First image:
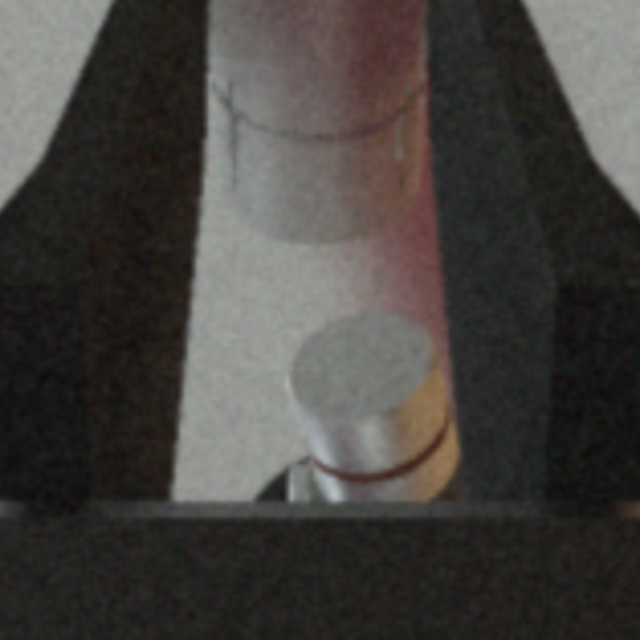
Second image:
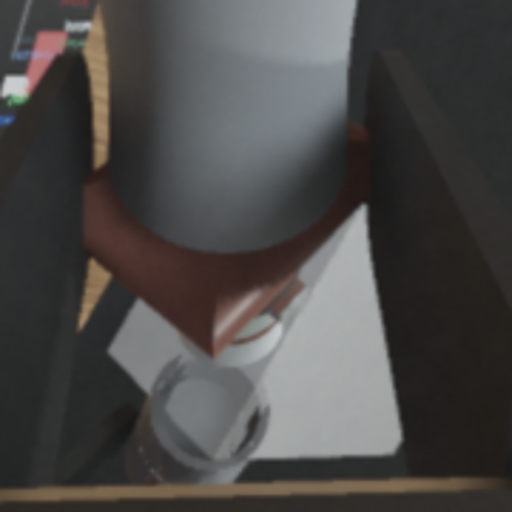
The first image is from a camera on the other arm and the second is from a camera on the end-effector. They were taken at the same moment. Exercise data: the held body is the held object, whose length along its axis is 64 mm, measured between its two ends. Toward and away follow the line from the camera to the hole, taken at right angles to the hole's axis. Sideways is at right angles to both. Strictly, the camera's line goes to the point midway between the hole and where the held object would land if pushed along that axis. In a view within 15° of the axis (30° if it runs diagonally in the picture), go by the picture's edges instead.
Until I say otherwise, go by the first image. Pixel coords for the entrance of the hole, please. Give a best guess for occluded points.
(317, 173)

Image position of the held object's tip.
(359, 364)

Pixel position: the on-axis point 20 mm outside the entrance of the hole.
(317, 362)

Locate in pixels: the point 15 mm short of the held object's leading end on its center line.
(396, 491)

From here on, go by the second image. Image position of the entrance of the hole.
(210, 407)

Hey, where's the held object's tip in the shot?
(229, 317)

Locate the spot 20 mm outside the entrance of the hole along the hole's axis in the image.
(243, 349)

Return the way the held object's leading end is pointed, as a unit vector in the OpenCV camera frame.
[-0.03, 0.68, 0.73]

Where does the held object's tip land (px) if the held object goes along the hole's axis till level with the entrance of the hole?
(196, 381)

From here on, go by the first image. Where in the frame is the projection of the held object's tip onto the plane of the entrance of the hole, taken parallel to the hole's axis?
(363, 164)

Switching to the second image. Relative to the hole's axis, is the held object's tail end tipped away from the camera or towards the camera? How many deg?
0 degrees

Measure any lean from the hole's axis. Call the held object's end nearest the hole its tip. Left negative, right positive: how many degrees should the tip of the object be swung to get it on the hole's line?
-13°

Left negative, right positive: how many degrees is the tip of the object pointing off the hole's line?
13°

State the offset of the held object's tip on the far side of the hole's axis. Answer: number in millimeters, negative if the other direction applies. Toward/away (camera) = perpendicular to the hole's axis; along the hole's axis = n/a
2

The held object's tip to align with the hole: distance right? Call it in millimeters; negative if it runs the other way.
3

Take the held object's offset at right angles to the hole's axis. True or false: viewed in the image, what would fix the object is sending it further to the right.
True
